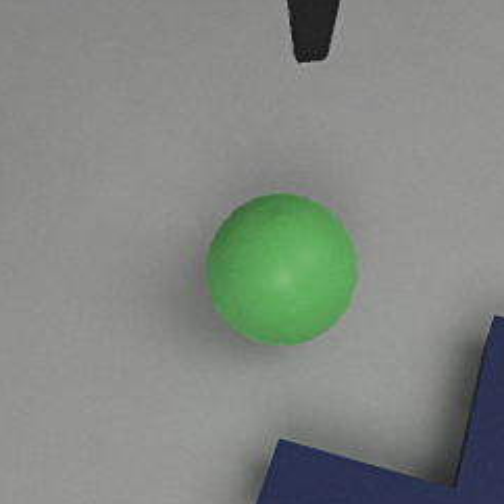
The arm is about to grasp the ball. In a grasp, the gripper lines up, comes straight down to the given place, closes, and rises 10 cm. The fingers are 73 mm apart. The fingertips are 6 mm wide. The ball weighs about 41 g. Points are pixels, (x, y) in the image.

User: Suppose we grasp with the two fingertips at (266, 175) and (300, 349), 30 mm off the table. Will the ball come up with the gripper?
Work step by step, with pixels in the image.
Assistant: Way in: clear.
The fingers overlap it by 21 mm from their tips.
Width at the pads: 49 mm
Once gripped, the pads press on it about 10° from head-on.
Weight: about 41 g
Center of mass: (282, 269), 0 mm horizontally from the middle of where it's gripped
The pads can hold that.
Answer: Yes.
